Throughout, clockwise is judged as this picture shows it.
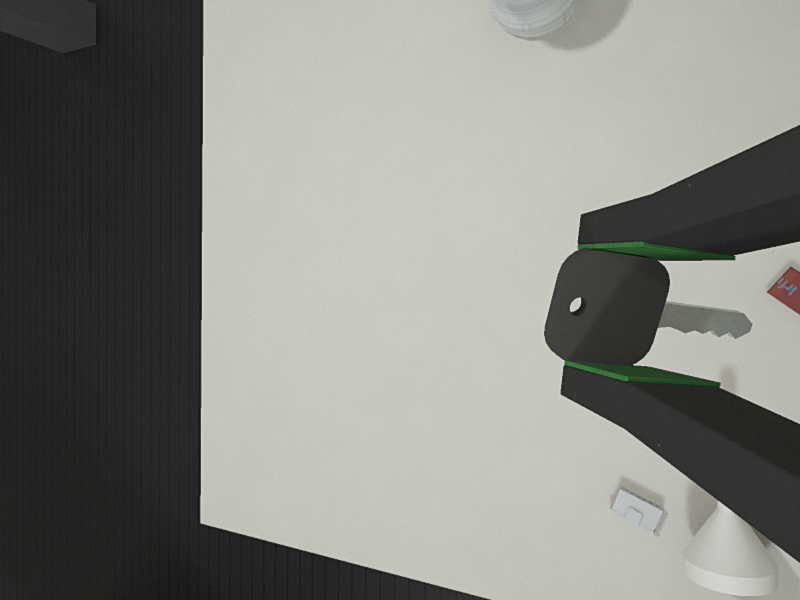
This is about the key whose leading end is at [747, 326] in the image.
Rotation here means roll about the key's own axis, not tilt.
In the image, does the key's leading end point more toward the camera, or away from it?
away
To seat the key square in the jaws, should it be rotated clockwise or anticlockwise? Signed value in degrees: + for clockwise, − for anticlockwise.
-14
